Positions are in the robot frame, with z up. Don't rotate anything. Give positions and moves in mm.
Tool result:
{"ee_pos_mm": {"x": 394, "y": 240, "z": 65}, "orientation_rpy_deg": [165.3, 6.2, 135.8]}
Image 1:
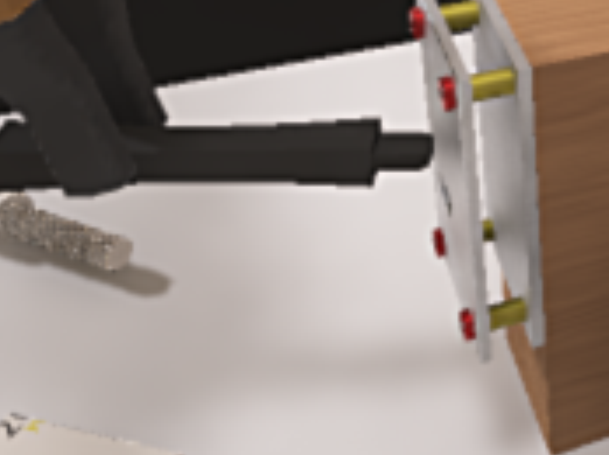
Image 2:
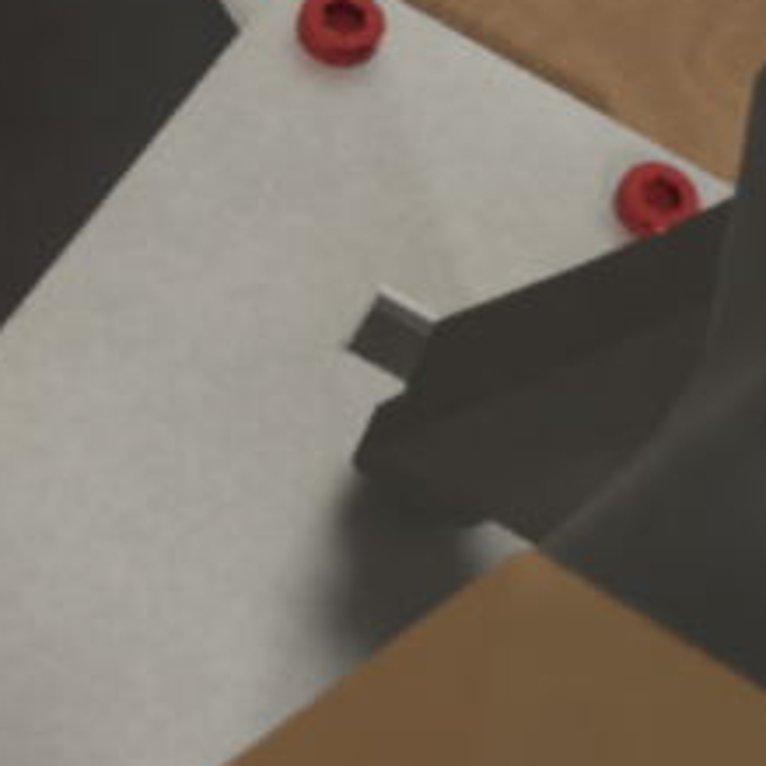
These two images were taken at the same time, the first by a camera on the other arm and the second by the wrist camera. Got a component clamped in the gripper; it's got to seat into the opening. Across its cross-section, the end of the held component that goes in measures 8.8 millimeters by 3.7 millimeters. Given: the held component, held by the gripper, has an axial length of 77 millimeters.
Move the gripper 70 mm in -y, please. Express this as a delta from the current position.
{"x": 0, "y": -70, "z": 0}

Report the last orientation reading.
[165.3, 6.2, 135.8]
